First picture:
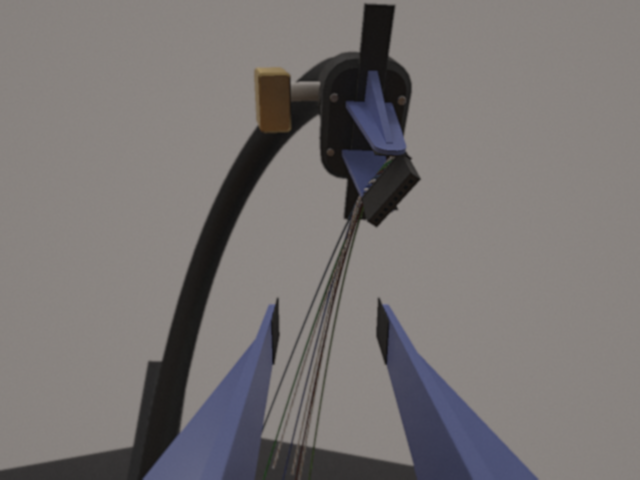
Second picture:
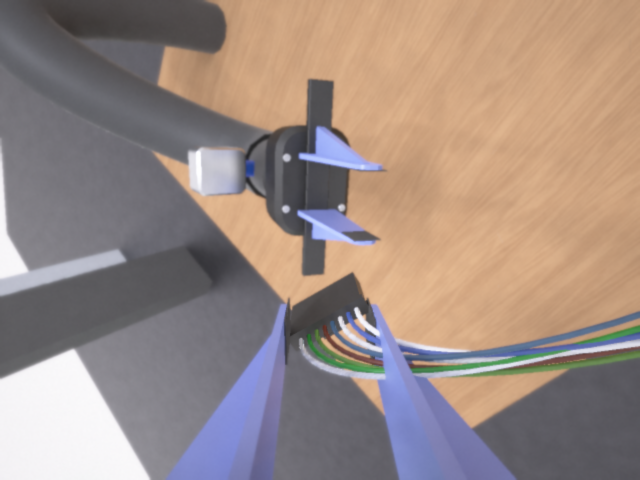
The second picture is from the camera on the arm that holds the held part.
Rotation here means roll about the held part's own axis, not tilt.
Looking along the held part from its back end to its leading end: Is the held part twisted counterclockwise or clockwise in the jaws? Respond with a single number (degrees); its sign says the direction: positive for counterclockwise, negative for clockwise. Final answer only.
32
